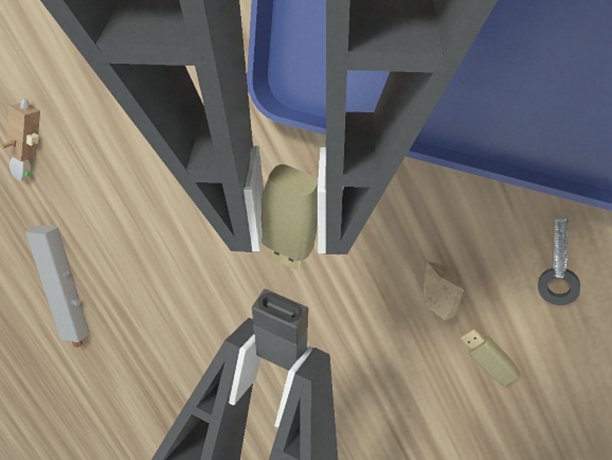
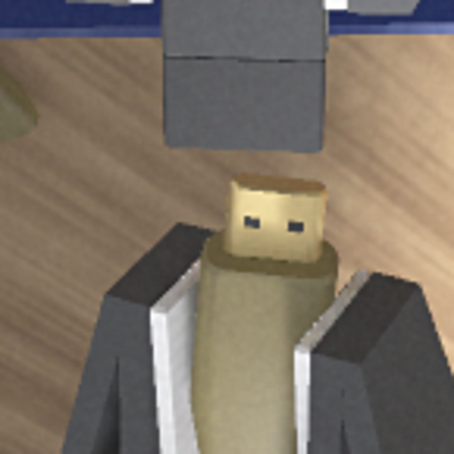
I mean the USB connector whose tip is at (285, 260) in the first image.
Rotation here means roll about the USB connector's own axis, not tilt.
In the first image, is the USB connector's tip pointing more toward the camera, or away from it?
away
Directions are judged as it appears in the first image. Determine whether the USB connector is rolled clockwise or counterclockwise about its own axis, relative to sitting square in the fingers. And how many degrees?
23° clockwise
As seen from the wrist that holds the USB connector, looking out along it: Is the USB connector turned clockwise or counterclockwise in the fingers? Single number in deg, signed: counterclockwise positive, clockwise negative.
-23
